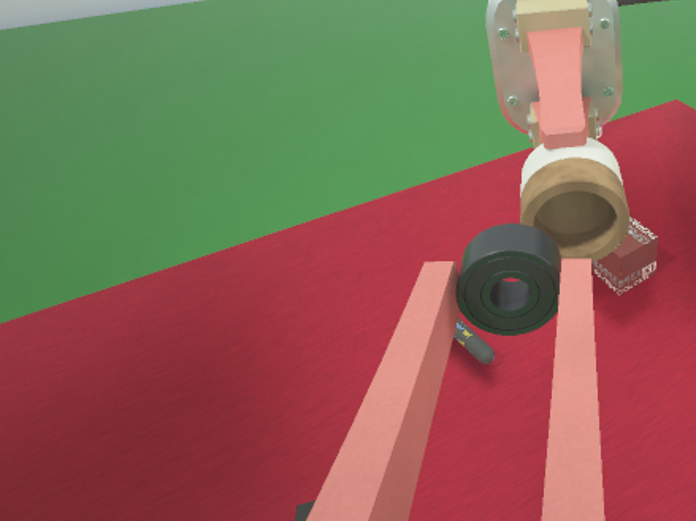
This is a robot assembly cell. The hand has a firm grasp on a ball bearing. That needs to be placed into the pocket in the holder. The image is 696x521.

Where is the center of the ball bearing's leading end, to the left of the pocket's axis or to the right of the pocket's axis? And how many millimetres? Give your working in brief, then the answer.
Leading end at [512, 266], pocket at [575, 224]
Gap along the axis ≈ 27.4 mm
Pushed straight in, it lands at [514, 194]
Its miss has a component of 59.7 px to the left
Scale that way ≈ 3.58 px/mm
Offset = 59.7 / 3.58 = 16.7 mm
Final answer: left, 16.7 mm

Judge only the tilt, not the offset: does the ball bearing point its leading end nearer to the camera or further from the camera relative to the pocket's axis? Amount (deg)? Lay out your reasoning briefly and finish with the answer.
Leading end at [512, 266]
10 mm back along its center line: [510, 294]
If it were straight, that would be at [510, 298]
The difference has a component of 4.1 px nearer to the camera
At about 3.3 px/mm, that's 4.1 / 3.3 = 1.2 mm
Its rear end leans asin(1.2 / 10) = 7° that way, so its leading end points further from the camera
Final answer: further, 7 degrees

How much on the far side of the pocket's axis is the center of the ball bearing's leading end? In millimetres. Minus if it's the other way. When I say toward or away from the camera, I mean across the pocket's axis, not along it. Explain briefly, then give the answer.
Leading end at [512, 266], pocket at [575, 224]
Gap along the axis ≈ 27.4 mm
Pushed straight in, it lands at [514, 194]
Its miss has a component of 33.1 px nearer to the camera
Scale that way ≈ 2.82 px/mm
Offset = 33.1 / 2.82 = 11.7 mm
Final answer: -11.7

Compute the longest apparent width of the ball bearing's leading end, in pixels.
101 px

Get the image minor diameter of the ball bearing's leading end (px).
82 px

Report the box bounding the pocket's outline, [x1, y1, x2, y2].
[533, 190, 617, 256]

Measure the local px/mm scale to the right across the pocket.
3.5

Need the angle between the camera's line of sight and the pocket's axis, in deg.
40 degrees

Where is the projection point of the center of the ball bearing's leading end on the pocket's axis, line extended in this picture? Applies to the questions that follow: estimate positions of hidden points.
[583, 297]

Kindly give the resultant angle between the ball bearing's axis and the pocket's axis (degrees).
7 degrees
